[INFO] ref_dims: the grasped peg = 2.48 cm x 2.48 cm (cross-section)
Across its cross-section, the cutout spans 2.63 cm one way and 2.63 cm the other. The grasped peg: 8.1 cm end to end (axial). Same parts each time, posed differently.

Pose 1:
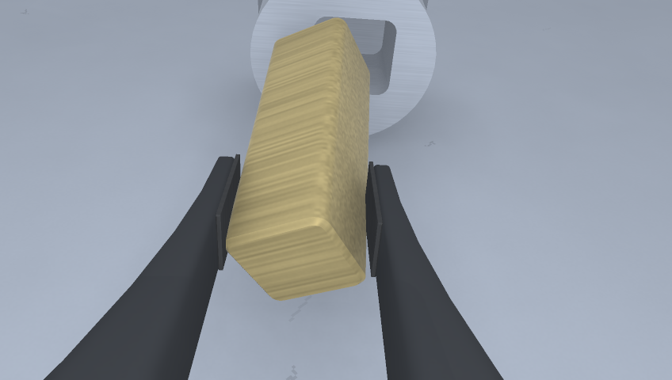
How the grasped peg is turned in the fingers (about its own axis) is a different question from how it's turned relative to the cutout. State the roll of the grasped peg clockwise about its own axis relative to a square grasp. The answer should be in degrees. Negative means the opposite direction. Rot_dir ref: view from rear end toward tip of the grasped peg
-28
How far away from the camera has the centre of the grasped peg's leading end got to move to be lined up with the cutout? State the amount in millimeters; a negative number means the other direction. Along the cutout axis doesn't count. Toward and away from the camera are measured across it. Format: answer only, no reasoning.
1.2
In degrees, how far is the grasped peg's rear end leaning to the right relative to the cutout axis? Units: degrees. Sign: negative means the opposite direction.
-3
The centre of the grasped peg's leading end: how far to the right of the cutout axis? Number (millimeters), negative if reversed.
-9.7
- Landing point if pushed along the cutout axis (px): x=323, y=54

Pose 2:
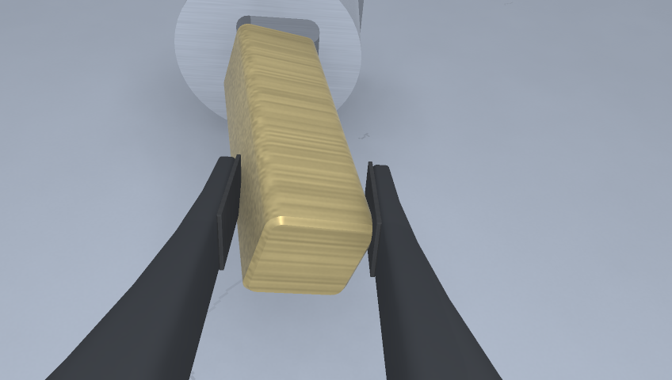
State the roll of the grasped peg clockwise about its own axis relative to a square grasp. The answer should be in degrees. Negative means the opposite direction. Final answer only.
16
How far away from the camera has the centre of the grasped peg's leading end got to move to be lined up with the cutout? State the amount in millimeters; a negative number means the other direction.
-0.8
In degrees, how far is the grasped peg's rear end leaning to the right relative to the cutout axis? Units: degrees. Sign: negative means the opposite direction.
12
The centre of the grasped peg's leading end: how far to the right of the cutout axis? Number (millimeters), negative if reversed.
-2.6
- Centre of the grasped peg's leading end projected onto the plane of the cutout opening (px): x=269, y=55

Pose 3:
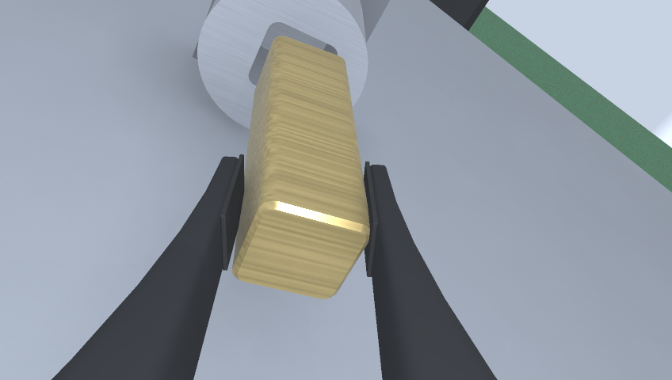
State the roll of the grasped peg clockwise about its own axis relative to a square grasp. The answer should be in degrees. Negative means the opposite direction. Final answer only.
19
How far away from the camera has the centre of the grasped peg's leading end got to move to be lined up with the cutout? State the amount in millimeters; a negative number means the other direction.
4.3
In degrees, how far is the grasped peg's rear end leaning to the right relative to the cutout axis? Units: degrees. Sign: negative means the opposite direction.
3
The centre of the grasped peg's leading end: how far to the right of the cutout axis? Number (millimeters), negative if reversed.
2.9
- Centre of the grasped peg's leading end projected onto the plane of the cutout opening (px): x=301, y=56

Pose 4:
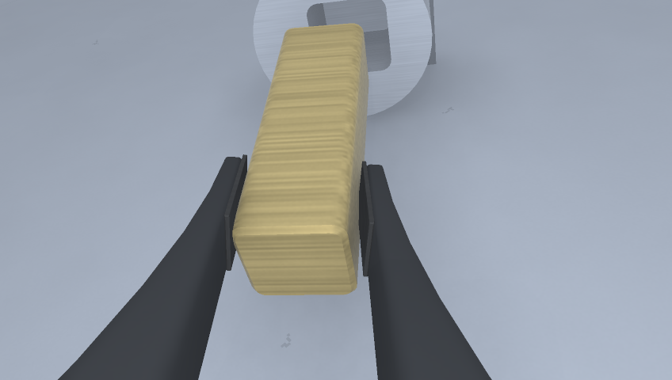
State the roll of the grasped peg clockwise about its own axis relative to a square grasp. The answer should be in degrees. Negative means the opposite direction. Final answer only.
-11
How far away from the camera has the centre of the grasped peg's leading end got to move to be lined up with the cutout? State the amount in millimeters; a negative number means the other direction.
-2.0
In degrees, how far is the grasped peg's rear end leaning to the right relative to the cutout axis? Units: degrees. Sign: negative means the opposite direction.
2
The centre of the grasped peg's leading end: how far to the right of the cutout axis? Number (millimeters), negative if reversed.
-5.7
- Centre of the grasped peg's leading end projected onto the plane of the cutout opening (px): x=332, y=40

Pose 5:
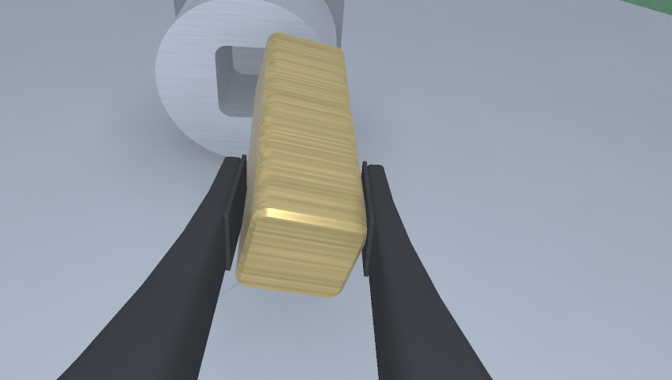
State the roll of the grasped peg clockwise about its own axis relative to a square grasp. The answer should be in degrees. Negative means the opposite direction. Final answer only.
13
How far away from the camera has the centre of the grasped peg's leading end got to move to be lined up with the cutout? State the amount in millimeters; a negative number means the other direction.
8.9
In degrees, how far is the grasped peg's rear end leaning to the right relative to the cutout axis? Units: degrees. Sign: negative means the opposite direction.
4
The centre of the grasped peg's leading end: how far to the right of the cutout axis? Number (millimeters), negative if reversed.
13.1
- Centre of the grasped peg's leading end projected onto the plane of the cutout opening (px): x=299, y=68
